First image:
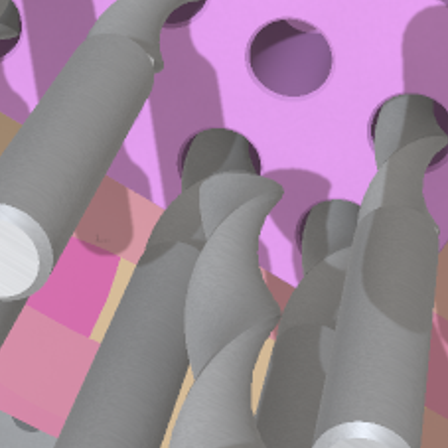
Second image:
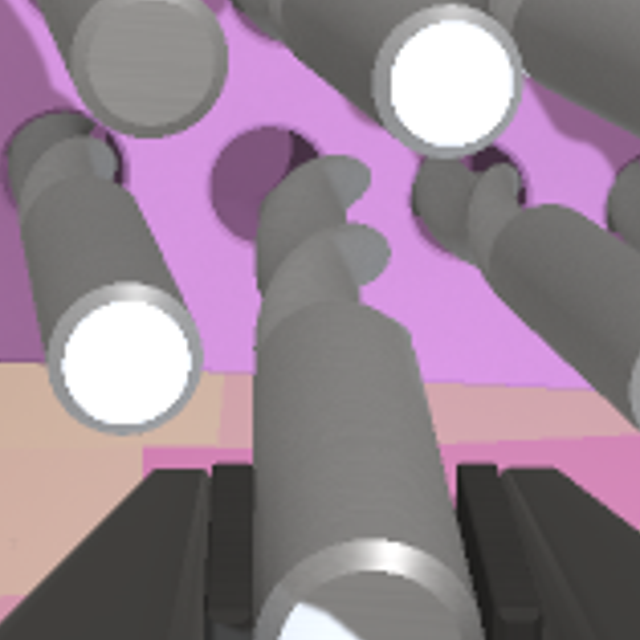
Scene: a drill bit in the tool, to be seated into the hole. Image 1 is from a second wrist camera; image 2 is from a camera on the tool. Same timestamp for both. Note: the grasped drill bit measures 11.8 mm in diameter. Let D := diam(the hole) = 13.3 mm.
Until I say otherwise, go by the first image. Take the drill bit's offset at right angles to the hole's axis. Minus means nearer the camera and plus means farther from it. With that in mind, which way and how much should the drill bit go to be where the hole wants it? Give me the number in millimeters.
-5.3 mm
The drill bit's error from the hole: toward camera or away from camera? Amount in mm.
Away from camera, 5.3 mm.
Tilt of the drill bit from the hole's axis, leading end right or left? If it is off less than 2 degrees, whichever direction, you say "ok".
Left
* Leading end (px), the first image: (242, 190)
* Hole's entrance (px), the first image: (290, 59)
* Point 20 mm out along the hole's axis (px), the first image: (271, 112)
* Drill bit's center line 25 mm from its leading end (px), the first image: (234, 291)
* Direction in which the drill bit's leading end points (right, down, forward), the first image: [0.02, -0.35, 0.93]
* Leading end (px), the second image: (315, 195)
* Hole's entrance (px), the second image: (269, 186)
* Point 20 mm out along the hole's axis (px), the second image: (296, 220)
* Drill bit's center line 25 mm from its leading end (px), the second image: (322, 255)
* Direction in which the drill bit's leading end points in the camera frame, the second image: [-0.04, -0.16, 0.99]
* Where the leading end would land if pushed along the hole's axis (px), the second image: (265, 139)
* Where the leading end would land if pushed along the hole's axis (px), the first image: (278, 88)
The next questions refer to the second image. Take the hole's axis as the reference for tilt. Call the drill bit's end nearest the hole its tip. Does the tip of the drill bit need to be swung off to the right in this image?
No.
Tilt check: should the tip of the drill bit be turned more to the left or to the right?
left
